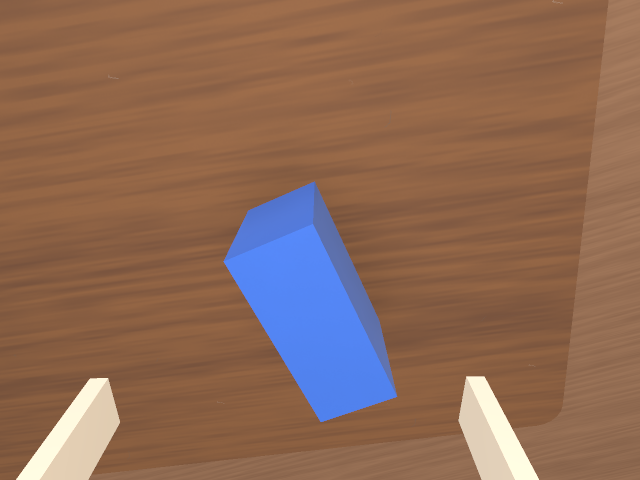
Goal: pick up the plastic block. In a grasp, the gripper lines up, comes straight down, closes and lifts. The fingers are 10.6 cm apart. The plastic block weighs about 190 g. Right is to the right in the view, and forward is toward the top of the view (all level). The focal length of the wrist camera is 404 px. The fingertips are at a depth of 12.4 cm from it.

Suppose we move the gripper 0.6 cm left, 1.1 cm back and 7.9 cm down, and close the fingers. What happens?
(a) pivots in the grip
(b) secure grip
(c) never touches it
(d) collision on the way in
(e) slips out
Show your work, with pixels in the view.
Open fingertips: (181, 296) and (395, 294)
Their height above the table: 2.6 cm
Way in: clear.
The fingers overlap it by 3.3 cm from their tips.
Width at the pads: 4.5 cm
Once gripped, the pads press on it about 10° from head-on.
Weight: about 190 g
Center of mass: (317, 297), 0.1 cm horizontally from the middle of where it's gripped
The pads can hold that.
Answer: b
